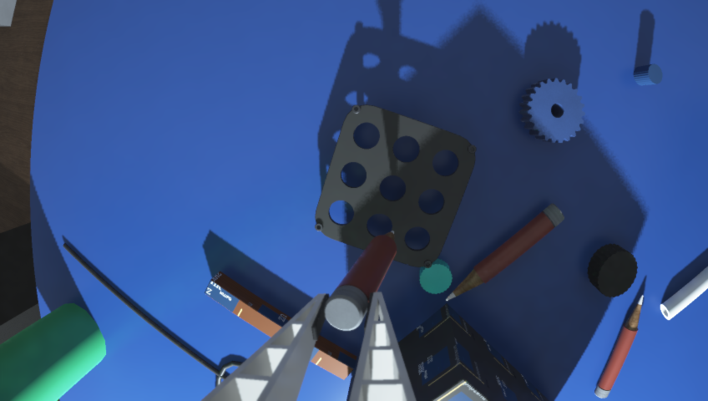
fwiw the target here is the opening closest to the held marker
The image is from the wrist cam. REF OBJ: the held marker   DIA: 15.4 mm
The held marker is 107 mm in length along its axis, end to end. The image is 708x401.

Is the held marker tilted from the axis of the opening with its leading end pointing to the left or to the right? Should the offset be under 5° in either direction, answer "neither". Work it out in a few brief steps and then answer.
Leading end at (392, 231)
50 mm back along its center line: (375, 260)
If it were straight, that would be at (391, 260)
The difference has a component of 15.2 px to the left
At about 1.97 px/mm, that's 15.2 / 1.97 = 7.7 mm
Its back end leans asin(7.7 / 50) = 9° that way, so its leading end points to the right
So: Right

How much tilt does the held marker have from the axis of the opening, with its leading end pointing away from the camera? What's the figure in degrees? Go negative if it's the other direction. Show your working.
Leading end at (392, 231)
50 mm back along its center line: (375, 260)
If it were straight, that would be at (391, 260)
The difference has a component of 2.4 px further from the camera
At about 1.84 px/mm, that's 2.4 / 1.84 = 1.3 mm
Its back end leans asin(1.3 / 50) = 1° that way, so its leading end points nearer to the camera
So: -1

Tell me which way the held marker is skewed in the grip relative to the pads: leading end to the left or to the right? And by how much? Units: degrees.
Right, 9°
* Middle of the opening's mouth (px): (379, 226)
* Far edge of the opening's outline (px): (377, 238)
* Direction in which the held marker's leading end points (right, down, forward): [0.27, -0.21, 0.94]
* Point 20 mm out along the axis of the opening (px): (377, 235)
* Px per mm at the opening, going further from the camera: 1.5
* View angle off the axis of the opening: 16°
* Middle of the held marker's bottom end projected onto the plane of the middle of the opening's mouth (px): (393, 227)
